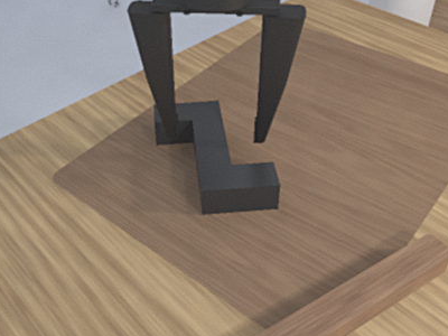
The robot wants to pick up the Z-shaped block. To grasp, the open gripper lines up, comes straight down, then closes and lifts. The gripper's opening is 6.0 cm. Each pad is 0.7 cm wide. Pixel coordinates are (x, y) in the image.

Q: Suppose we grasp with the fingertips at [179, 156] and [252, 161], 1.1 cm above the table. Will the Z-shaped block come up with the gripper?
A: Yes
